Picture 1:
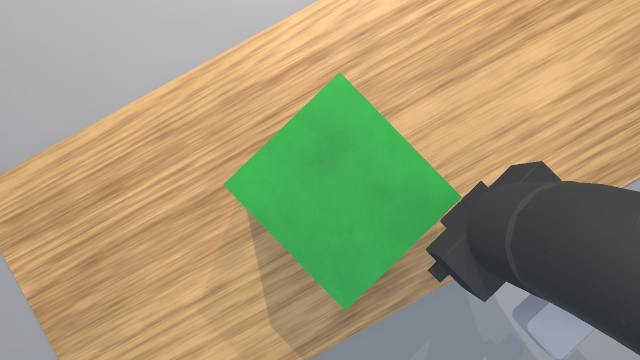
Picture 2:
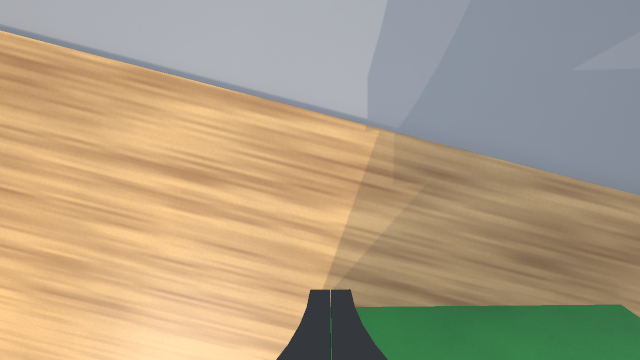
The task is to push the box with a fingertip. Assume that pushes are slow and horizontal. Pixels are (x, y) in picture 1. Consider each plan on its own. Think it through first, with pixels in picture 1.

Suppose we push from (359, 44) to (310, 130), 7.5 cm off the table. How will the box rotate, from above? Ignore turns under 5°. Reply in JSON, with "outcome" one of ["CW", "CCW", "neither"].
Center of mass: (340, 190)
Looking along the push, its line passes 4.2 cm right of the center of mass.
Pushing on the right turns it counterclockwise.
Answer: {"outcome": "CCW"}

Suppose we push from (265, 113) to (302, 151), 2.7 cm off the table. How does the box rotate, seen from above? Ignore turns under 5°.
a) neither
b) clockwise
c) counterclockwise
Center of mass: (340, 190)
Looking along the push, its line passes 0.1 cm left of the center of mass.
That leaves almost no lever to turn it.
Answer: a

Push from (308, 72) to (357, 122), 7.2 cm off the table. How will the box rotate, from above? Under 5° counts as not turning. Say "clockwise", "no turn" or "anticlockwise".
Center of mass: (340, 190)
Looking along the push, its line passes 4.4 cm left of the center of mass.
Pushing on the left turns it clockwise.
Answer: clockwise
